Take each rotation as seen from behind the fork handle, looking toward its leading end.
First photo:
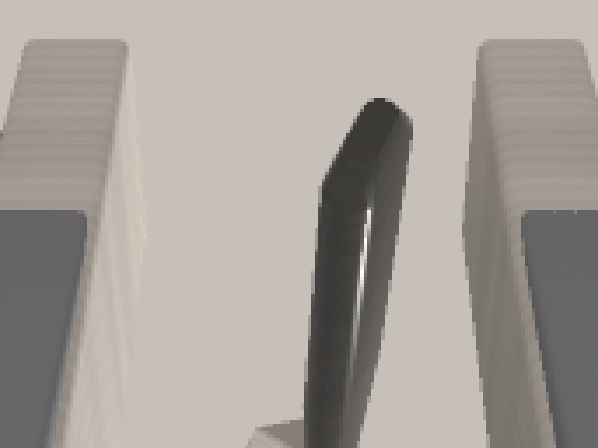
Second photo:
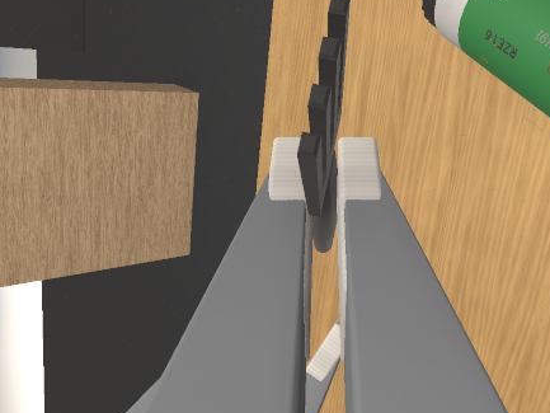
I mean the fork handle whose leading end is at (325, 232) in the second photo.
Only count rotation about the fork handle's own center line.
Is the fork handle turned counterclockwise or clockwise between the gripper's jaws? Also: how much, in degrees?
11.3° clockwise
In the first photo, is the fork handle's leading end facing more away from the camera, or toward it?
Toward
